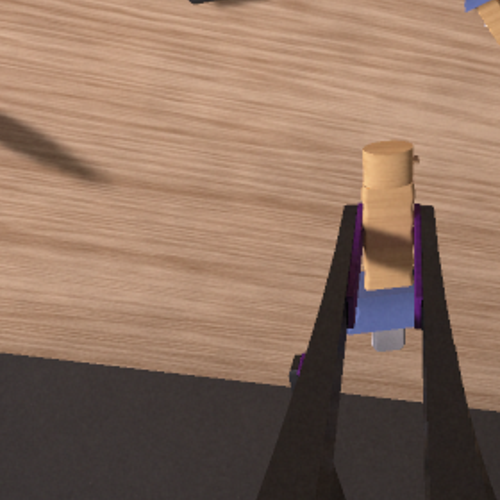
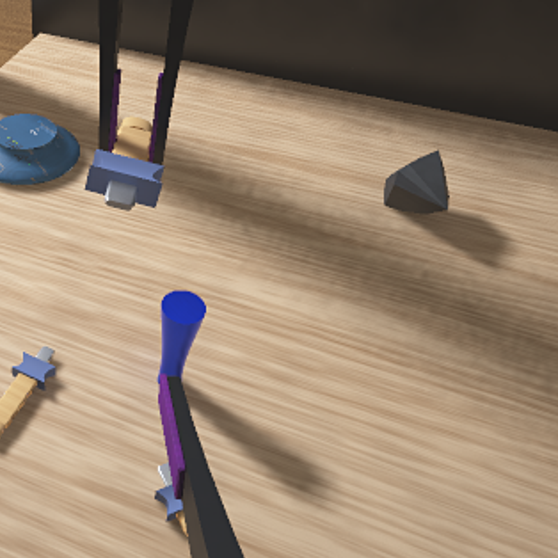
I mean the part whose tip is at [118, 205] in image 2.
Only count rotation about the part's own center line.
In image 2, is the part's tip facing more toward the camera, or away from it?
toward
